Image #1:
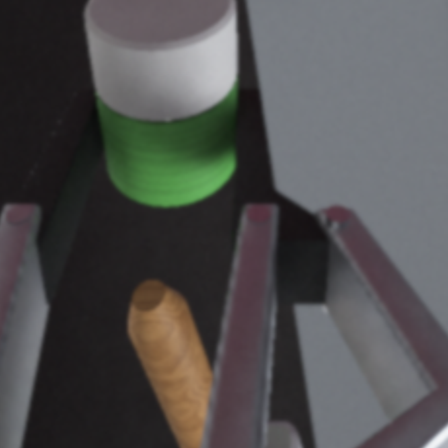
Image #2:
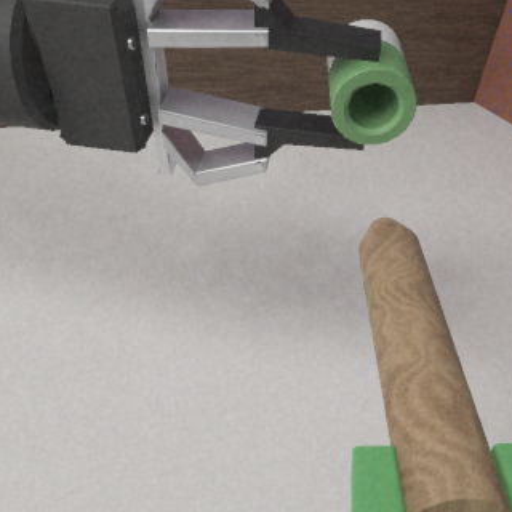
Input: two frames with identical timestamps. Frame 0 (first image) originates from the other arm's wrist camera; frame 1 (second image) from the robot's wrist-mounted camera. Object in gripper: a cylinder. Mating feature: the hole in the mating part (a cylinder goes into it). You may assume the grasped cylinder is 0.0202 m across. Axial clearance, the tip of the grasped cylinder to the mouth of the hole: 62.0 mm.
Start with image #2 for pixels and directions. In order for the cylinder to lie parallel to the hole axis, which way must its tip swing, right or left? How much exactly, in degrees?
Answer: right, 3°
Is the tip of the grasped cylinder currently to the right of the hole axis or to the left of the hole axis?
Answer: left
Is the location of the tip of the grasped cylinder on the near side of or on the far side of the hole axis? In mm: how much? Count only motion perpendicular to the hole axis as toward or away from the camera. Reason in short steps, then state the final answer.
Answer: Image #2: tip at [384, 230], hole at [373, 109]
Image #1: tip at [148, 295], hole at [173, 154]
Let g be the gap along the axis, d the offset away from image #2's camera, and s the offset to the right in image #2
s ≈ -4.0 mm
In image #2 it looks 40.8 mm out along the axis: 0.51 g + 0.86 d + 0.01 s = 40.8
In image #1 it looks 42.6 mm out along the axis: 0.7 g - 0.32 d - 0.64 s = 42.6
Solving: g = 62.1 mm, d = 10.7 mm
=> far side, 10.7 mm
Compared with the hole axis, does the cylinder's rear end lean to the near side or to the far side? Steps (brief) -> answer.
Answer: If it were straight, the cylinder would be seen about 43° from end-on
It's seen about 34° from end-on
Its rear end leans 43 - 34 = 9° to the near side, so its tip points to the far side
=> near side
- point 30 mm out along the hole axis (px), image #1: [179, 227]
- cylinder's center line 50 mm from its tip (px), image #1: [183, 380]
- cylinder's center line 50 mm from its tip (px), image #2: [408, 328]
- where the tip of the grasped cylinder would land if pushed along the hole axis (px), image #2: [368, 133]
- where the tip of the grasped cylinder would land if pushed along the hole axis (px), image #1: [131, 155]
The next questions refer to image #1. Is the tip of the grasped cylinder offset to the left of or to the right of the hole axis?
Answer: left
